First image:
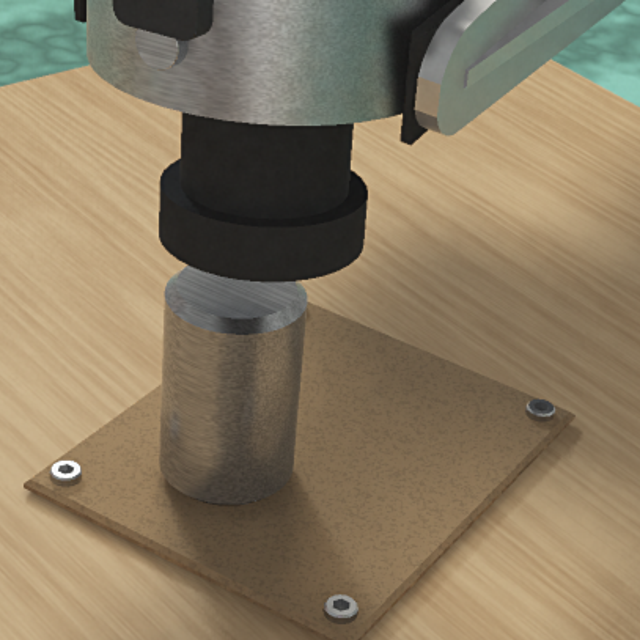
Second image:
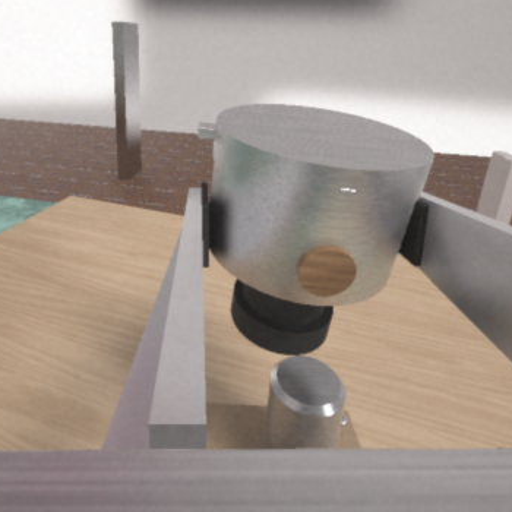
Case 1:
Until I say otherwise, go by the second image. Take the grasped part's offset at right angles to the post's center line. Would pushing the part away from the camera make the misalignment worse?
Yes

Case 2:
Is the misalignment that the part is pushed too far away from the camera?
Yes

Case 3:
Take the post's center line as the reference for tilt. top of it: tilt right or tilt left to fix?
left

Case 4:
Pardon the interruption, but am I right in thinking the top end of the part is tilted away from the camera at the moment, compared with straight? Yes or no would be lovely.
No

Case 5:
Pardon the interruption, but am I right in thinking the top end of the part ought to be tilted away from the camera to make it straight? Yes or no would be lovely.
Yes

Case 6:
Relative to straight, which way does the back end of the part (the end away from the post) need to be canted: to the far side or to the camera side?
Far side

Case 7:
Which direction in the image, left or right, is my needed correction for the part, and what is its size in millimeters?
Right, 12.3 mm

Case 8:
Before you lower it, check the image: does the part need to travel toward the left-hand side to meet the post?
No
